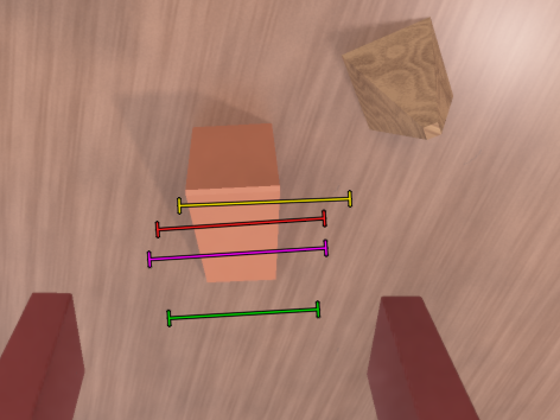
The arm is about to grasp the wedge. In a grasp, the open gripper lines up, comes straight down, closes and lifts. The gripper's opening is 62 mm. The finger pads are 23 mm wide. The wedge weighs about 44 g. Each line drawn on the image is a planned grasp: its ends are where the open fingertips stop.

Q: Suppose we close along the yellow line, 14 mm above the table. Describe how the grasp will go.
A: It's held firmly, and lifts cleanly.
